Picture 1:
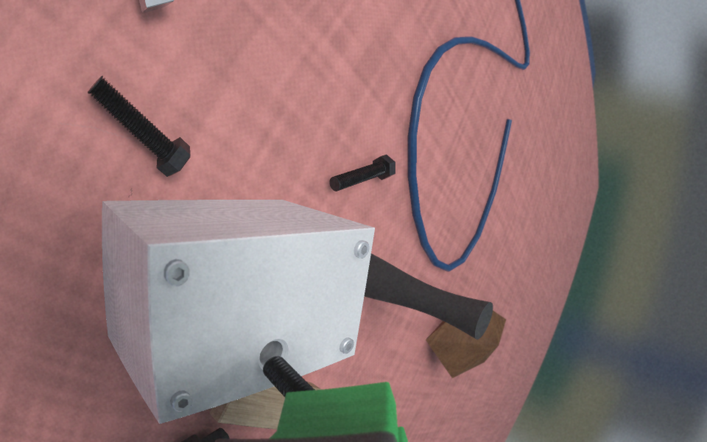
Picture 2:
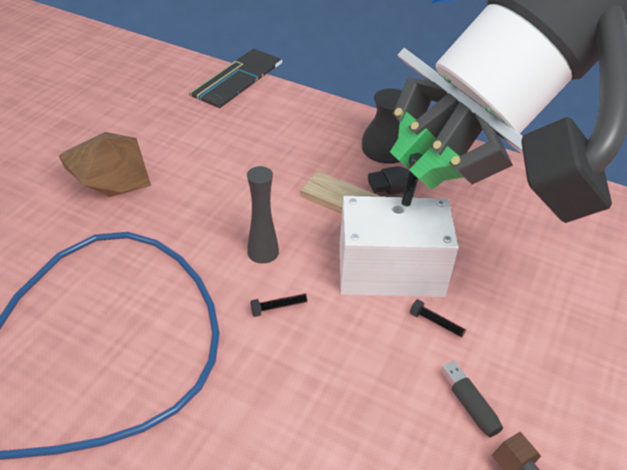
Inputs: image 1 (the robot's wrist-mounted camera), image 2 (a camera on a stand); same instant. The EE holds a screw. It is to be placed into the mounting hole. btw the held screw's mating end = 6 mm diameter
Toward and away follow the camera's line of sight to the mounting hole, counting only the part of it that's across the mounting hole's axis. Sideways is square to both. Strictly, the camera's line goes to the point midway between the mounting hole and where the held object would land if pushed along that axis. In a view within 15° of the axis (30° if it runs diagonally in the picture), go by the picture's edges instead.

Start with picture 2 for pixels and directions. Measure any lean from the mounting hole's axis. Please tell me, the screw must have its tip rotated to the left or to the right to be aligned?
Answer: To the right.
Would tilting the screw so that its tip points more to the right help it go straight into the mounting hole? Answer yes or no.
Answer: yes
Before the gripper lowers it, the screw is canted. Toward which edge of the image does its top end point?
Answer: Right
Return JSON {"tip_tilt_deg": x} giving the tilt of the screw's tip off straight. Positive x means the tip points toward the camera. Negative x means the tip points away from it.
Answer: {"tip_tilt_deg": 5}
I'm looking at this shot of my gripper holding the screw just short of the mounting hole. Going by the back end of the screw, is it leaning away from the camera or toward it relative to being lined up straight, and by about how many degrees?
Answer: Away from the camera, 5°
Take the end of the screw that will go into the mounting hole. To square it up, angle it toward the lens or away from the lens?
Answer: Away from the lens
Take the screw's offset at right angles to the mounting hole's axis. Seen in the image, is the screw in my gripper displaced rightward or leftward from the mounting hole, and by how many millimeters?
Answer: Rightward, 3.9 mm
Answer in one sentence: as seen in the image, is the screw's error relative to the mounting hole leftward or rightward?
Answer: Its error is rightward.
